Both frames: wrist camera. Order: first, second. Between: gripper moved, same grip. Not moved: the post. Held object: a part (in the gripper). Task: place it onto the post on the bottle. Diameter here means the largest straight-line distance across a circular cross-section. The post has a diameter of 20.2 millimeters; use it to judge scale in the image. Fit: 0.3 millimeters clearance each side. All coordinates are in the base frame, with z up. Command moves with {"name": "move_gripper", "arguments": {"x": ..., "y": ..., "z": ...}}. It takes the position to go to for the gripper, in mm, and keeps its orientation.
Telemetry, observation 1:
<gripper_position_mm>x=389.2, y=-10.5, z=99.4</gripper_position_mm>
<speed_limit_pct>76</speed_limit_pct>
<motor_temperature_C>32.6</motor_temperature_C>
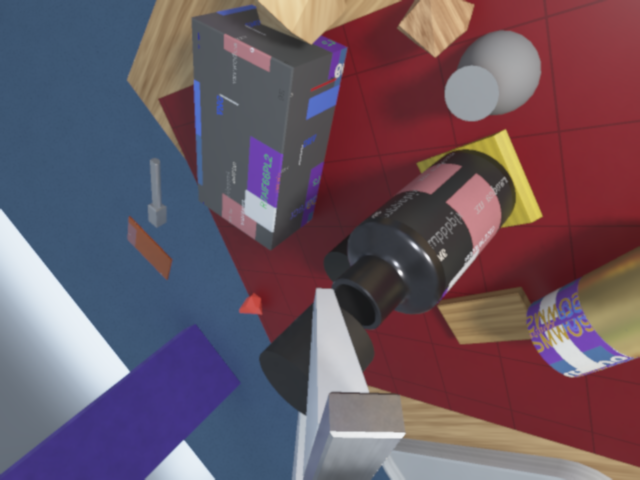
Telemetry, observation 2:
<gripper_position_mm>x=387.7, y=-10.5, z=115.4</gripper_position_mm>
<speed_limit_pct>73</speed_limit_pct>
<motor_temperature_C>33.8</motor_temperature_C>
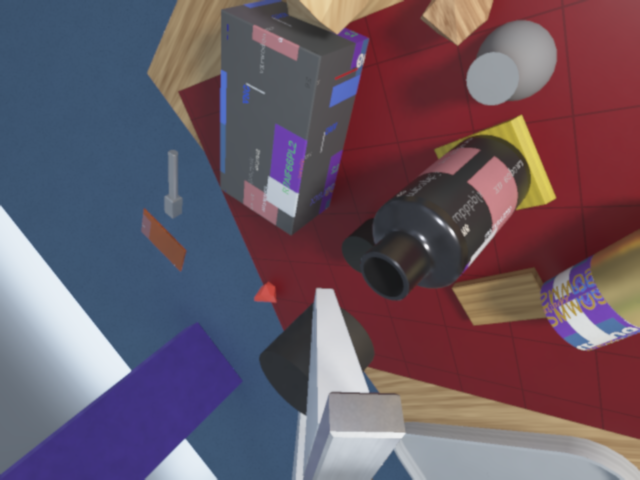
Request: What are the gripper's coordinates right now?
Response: x=387.7, y=-10.5, z=115.4
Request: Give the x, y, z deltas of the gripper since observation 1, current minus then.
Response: x=-1.5, y=0.0, z=16.0
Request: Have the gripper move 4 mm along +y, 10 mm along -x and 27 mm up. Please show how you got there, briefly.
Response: Now at x=387.7, y=-10.5, z=115.4
Move by x=-10.0, y=4.0, z=27.0
x: 387.7 - 10.0 = 377.7
y: -10.5 + 4.0 = -6.5
z: 115.4 + 27.0 = 142.4
Answer: {"name": "move_gripper", "arguments": {"x": 377.7, "y": -6.5, "z": 142.4}}
